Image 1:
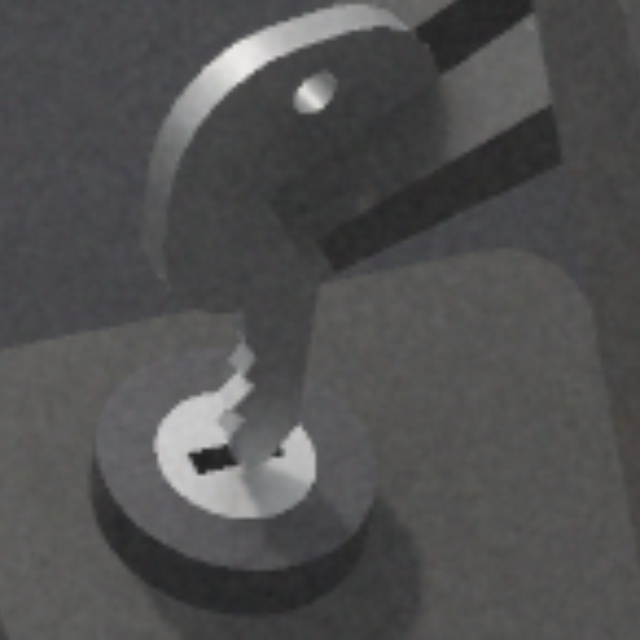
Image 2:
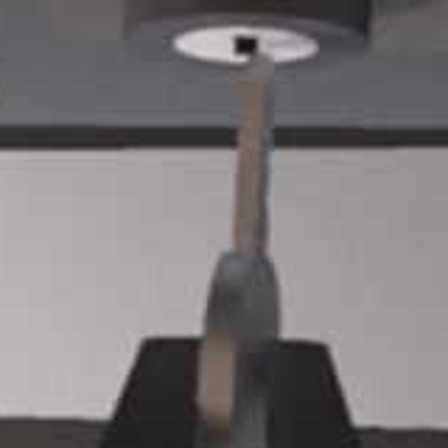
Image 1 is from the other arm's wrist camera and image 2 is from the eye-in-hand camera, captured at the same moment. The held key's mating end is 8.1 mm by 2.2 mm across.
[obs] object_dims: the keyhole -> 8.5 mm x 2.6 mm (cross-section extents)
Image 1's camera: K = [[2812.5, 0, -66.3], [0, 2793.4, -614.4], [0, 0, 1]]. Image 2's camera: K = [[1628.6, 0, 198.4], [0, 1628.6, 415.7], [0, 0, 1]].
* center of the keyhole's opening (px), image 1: [235, 454]
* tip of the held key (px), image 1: [248, 457]
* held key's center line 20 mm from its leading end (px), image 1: [274, 281]
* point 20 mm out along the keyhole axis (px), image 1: [262, 284]
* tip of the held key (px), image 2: [261, 56]
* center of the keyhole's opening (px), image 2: [246, 45]
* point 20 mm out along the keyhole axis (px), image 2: [240, 247]
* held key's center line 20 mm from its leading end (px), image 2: [249, 258]
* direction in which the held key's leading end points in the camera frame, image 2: [0.06, -1.00, 0.01]
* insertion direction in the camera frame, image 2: [0.03, -1.00, 0.01]
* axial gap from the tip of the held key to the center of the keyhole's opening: 1.1 mm
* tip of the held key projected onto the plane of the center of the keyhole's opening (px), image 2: [261, 44]
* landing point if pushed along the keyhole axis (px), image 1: [246, 466]
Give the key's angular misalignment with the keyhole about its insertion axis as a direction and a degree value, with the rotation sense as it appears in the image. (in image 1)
anticlockwise 10 deg
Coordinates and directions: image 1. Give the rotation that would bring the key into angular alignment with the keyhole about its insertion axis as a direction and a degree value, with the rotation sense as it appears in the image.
clockwise 10 deg
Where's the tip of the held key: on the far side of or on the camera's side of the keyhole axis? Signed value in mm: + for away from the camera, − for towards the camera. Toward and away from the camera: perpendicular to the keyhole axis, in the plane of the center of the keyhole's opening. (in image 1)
-1.1
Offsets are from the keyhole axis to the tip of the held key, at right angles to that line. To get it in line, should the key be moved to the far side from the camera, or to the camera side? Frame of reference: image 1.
To the far side from the camera, 1.1 mm.
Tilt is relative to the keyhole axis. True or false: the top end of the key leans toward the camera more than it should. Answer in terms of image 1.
False
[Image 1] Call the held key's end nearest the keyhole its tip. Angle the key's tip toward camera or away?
away
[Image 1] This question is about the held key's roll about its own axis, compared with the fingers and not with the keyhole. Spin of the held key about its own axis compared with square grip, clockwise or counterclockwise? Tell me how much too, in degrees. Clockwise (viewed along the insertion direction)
10° counterclockwise
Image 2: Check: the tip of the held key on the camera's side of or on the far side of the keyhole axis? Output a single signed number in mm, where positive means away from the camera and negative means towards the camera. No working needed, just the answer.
-0.4
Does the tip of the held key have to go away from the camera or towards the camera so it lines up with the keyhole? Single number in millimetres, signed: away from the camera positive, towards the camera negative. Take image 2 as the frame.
0.4
